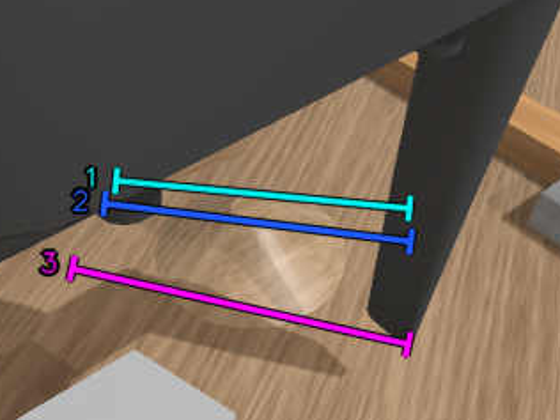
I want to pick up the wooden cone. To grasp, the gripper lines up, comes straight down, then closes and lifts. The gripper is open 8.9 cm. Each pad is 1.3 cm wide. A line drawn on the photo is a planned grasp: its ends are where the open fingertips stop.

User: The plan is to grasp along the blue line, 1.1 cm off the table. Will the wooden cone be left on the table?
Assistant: Yes.
